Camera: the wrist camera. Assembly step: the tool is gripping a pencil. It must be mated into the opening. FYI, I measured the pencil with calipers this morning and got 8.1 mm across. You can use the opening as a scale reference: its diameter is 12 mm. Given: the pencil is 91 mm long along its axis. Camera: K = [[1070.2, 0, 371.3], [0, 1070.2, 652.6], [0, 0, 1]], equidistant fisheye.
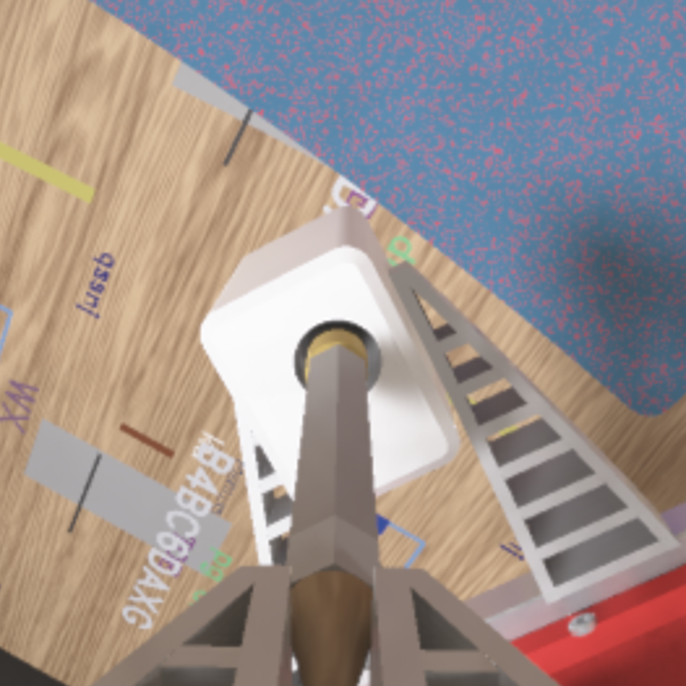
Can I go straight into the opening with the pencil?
Yes. It's lined up and straight, so slide it straight in.
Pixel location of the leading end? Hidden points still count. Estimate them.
[337, 356]
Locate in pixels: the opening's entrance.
[337, 362]
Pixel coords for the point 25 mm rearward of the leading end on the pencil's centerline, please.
[336, 410]
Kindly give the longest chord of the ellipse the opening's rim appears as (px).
89
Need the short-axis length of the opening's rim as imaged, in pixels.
84
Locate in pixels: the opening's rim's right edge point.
[381, 362]
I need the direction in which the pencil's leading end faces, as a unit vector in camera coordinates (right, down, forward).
[-0.02, -0.50, 0.86]
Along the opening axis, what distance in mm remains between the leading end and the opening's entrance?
Hard to tell from nearly end-on: roughly 0 to 13 mm. A side view would settle it.
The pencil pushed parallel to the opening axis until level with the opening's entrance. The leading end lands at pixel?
[337, 356]
